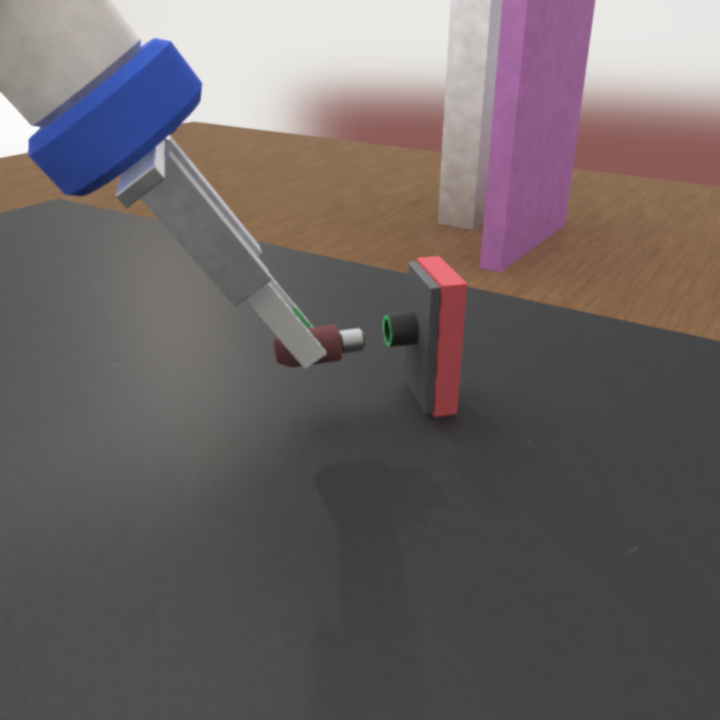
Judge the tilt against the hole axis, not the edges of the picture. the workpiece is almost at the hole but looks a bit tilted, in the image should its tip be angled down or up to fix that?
its tip should be angled down.
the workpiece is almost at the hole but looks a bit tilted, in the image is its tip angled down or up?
its tip is angled up.
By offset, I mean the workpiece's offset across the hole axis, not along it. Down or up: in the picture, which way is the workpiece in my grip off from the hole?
down
